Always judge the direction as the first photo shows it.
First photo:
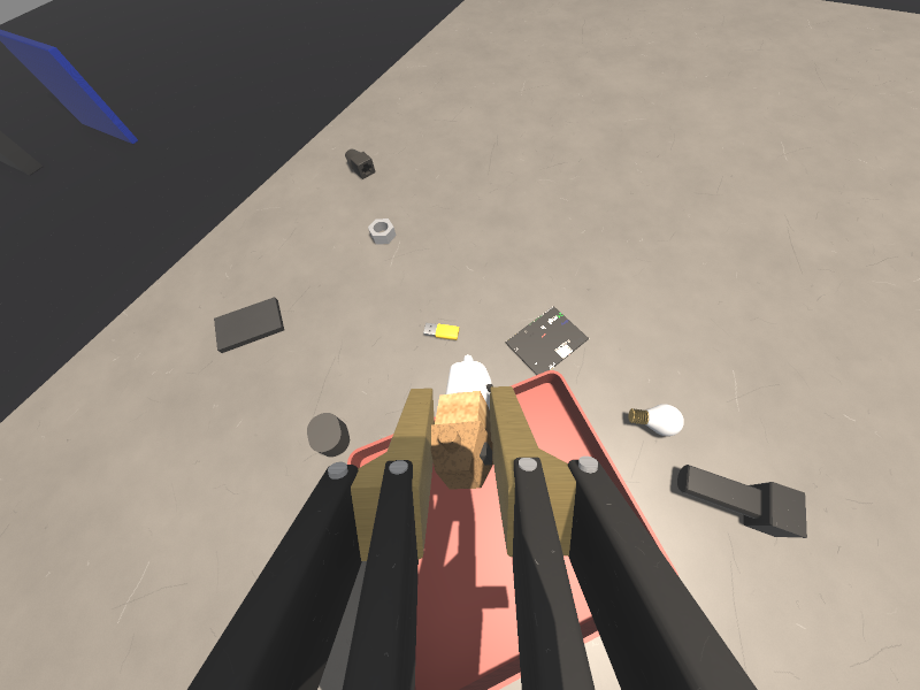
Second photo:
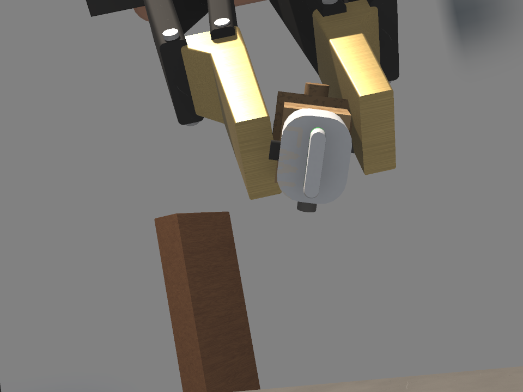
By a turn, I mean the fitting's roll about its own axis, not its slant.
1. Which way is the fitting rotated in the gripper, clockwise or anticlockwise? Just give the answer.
anticlockwise
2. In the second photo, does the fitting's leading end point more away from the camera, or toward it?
toward
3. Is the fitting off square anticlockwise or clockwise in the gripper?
anticlockwise
